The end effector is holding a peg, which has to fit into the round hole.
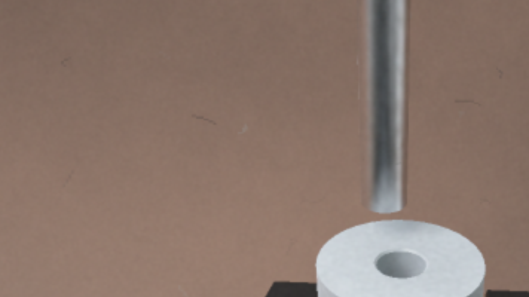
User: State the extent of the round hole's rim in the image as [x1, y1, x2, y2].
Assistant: [376, 249, 426, 276]
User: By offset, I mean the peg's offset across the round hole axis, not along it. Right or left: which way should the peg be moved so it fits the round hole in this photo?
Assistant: right
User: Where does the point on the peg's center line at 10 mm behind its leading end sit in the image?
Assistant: [383, 104]
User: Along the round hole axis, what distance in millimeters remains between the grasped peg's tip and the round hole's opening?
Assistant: 4 mm
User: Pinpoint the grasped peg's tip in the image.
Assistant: [384, 201]
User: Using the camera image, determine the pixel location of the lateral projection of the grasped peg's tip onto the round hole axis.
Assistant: [401, 231]
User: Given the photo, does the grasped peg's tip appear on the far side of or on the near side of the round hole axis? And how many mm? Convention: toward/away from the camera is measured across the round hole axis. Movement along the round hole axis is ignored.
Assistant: 6 mm to the far side
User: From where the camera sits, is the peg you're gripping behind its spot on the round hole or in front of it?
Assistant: Behind
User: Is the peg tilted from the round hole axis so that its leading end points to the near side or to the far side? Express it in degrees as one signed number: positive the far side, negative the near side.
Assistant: 0
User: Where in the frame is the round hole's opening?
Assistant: [401, 262]
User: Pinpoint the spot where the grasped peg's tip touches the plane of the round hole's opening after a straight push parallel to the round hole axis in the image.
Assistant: [384, 232]
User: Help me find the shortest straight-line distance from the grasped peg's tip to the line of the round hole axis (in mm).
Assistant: 6
